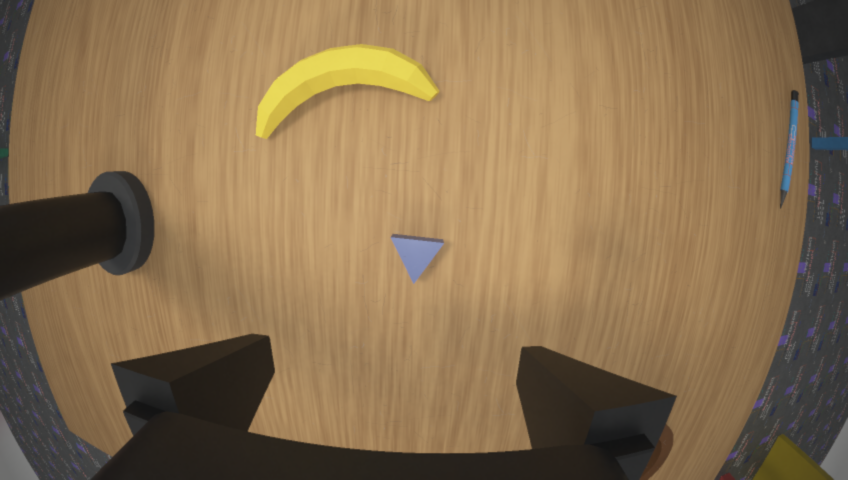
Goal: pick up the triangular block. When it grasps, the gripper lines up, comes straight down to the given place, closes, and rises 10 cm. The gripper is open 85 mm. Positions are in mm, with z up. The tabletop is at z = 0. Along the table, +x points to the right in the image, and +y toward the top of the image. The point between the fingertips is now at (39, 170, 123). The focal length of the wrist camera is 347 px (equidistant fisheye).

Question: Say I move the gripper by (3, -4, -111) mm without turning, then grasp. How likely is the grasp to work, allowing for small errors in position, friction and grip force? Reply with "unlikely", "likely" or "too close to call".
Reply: too close to call
